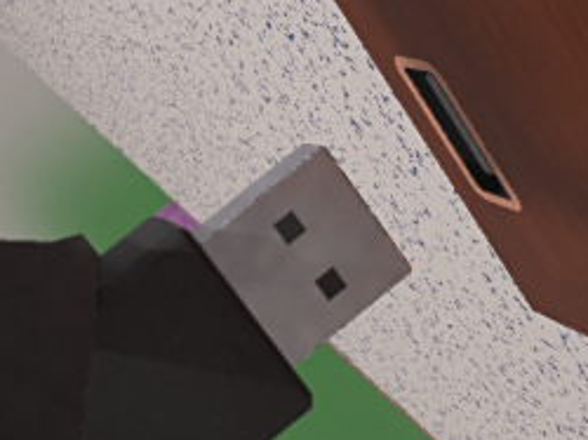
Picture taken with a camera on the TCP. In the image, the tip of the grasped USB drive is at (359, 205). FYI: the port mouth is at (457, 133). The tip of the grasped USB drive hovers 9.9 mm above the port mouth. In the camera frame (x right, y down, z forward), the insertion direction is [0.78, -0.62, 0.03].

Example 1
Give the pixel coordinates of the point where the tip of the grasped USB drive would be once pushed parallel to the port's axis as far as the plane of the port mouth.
(461, 123)

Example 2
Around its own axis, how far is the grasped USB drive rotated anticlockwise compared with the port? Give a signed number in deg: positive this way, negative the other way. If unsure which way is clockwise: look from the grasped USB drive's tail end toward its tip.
7

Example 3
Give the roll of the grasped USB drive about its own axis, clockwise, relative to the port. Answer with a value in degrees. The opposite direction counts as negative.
-7

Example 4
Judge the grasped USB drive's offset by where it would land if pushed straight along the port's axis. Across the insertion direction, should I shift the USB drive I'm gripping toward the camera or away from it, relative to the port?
I should shift it away from the camera.

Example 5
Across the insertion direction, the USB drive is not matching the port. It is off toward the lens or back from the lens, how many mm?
Toward the lens, 2.1 mm.

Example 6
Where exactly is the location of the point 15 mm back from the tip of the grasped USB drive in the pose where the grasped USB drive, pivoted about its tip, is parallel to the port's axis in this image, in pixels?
(203, 329)

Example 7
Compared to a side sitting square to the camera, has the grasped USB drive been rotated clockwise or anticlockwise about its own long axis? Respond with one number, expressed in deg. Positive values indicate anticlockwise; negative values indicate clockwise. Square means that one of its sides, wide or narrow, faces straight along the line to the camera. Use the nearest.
-17

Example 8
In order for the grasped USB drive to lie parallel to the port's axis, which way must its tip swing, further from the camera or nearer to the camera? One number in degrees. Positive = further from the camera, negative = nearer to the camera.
-1

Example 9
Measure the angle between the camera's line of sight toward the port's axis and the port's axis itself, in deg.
72
